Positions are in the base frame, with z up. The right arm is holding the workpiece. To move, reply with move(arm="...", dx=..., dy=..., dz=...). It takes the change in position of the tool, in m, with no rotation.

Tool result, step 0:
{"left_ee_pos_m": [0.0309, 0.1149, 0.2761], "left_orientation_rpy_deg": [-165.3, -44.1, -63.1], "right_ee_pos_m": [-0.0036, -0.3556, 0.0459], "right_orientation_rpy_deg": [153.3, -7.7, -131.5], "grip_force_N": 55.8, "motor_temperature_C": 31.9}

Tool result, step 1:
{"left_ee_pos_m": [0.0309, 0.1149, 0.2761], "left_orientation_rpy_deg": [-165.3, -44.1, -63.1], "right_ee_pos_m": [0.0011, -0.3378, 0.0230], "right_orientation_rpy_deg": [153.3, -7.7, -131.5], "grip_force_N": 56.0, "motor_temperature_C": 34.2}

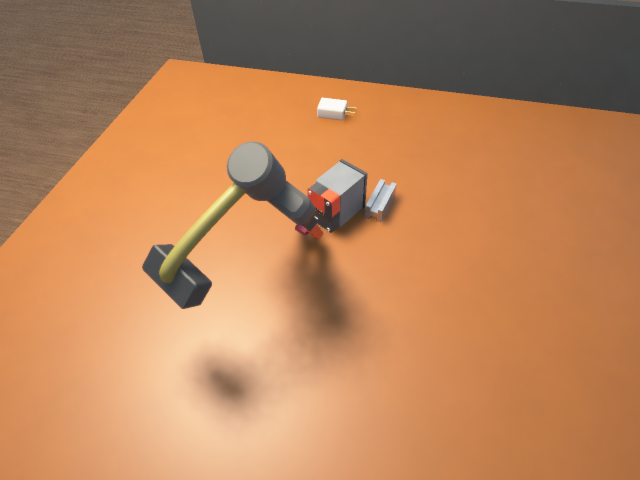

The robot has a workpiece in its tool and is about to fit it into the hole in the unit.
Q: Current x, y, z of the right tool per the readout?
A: [0.0011, -0.3378, 0.0230]
